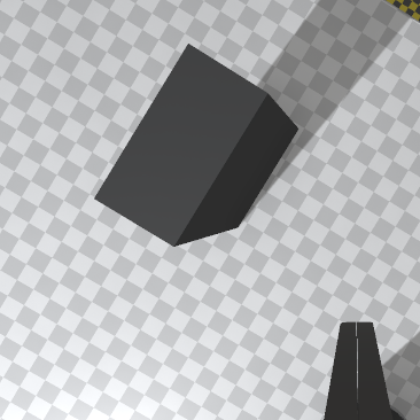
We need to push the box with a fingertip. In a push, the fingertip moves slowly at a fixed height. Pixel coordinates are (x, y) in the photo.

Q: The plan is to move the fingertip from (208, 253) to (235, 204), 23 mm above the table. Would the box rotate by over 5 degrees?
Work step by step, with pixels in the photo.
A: In the photo, it goes mostly up.
The center of mass is at (218, 156). Projected to the push's height, it's at (232, 159).
The push's line passes right of the center of mass.
Pushing up, right of the center of mass, turns it counterclockwise.
Answer: Yes.
